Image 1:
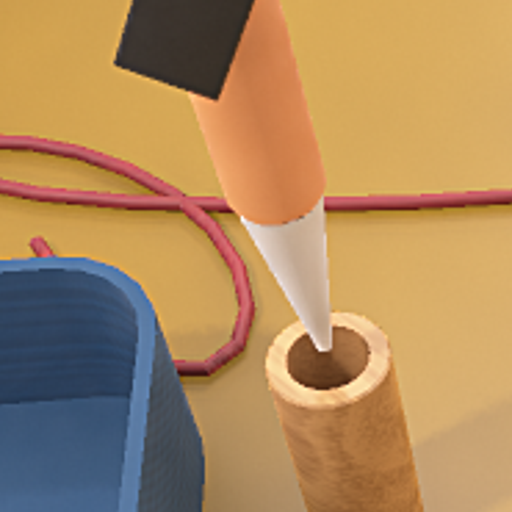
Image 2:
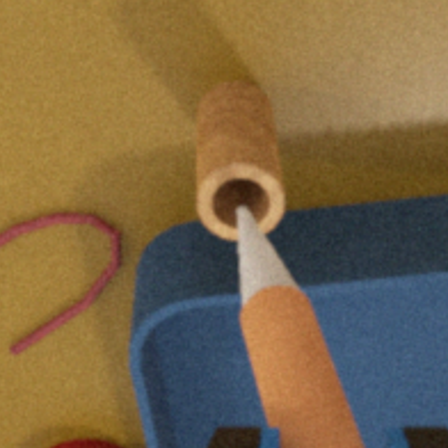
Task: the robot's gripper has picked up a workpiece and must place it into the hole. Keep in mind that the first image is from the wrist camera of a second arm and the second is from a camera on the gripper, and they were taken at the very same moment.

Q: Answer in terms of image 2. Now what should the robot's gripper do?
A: Tilt the workpiece's rear end 7° left, pivoting on its tip. Then push it straight in.
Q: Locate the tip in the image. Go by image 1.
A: (324, 345)
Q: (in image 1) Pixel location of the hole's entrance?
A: (328, 357)
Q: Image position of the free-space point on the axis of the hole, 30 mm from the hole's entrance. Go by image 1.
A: (289, 203)
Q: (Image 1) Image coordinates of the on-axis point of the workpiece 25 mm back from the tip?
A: (291, 236)
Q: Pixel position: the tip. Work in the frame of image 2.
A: (242, 211)
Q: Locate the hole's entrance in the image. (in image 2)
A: (240, 203)
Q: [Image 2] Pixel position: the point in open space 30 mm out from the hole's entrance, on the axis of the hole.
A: (246, 290)
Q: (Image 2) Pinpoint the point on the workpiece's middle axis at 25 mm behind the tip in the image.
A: (265, 281)
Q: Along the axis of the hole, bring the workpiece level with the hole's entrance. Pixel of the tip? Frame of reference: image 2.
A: (242, 203)
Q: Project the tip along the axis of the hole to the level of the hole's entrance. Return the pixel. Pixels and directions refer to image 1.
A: (327, 358)
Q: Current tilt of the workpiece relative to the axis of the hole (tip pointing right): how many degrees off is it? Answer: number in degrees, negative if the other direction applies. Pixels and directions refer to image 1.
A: 2
